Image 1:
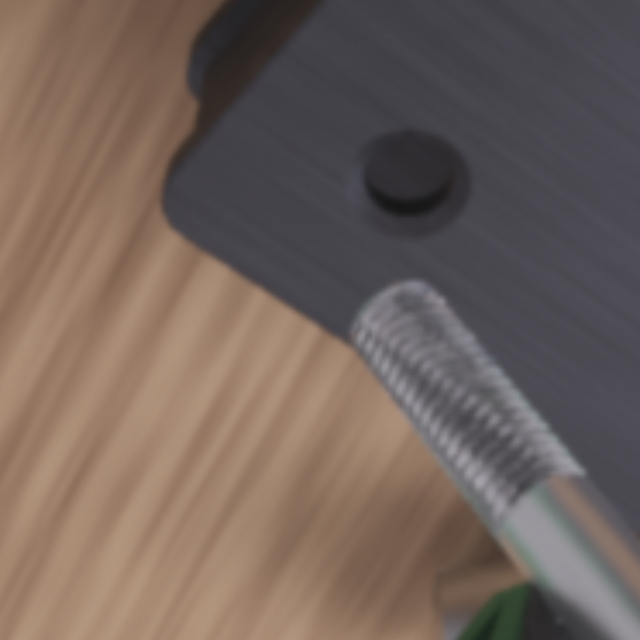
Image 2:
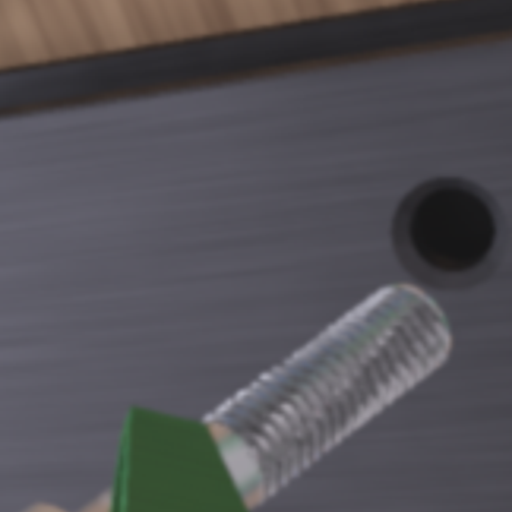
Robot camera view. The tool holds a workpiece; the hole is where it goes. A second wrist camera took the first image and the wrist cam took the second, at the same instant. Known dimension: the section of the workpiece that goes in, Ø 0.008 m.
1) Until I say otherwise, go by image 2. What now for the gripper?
Swing the workpiece's rear end 25.7 deg right and 14.6 deg up in the image, pivoting on its tip. Shift the workpiece 2.2 mm left. Then push it straight in.
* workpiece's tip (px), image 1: (393, 319)
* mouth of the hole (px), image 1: (408, 185)
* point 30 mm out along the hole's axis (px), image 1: (415, 368)
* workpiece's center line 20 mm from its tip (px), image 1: (525, 487)
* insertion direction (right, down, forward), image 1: [-0.12, -0.47, 0.87]
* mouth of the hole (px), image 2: (449, 234)
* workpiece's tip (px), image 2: (414, 324)
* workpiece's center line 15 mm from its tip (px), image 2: (294, 414)
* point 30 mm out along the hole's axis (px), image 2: (375, 343)
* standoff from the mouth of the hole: 25.3 mm
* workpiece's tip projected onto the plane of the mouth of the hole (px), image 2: (472, 234)
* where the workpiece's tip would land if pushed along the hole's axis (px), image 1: (391, 169)
